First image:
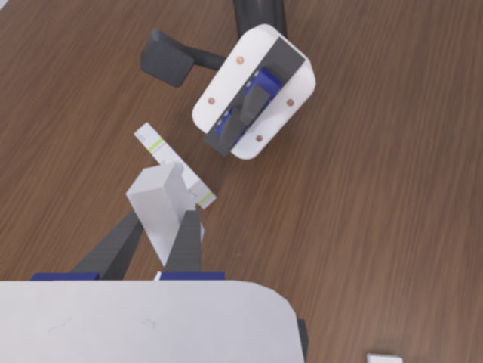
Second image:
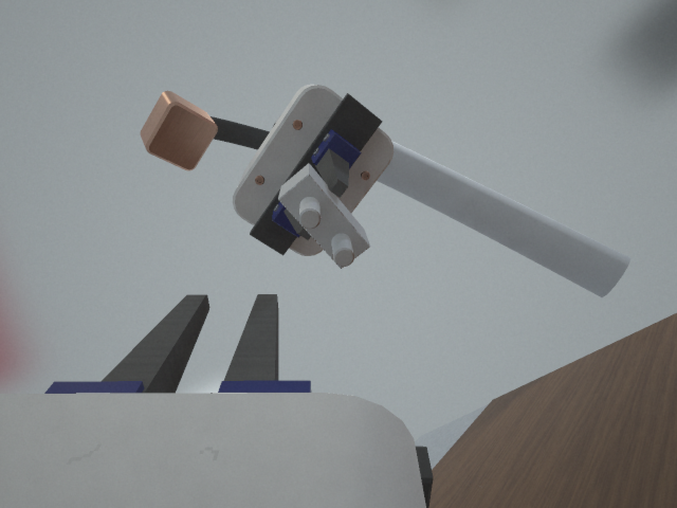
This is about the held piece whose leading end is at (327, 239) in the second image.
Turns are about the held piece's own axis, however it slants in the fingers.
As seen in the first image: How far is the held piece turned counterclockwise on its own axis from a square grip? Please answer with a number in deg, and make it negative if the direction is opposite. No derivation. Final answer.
+14
